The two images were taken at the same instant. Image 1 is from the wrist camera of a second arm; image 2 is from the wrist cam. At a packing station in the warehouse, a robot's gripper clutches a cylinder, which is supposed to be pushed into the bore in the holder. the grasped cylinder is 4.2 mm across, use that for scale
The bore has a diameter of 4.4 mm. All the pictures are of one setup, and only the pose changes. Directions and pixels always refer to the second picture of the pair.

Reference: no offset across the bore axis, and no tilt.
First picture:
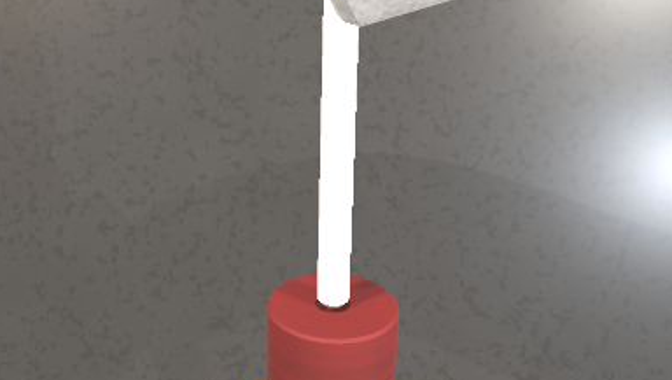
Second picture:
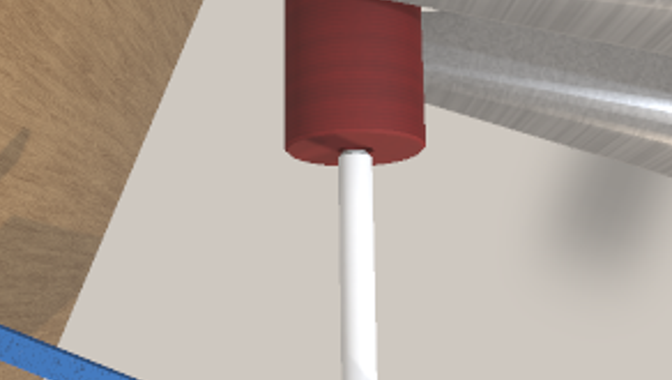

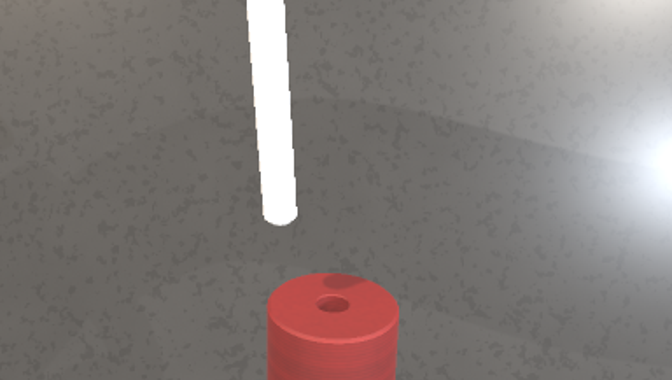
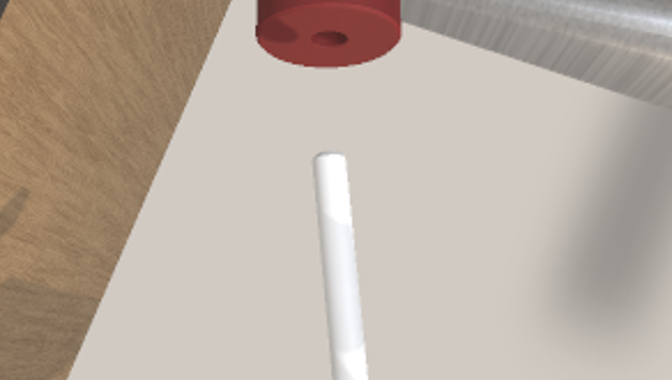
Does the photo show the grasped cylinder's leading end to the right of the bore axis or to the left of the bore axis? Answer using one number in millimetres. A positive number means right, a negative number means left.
0
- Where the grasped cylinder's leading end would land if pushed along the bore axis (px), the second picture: (326,63)
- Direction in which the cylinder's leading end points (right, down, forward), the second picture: [-0.09, -0.97, 0.22]
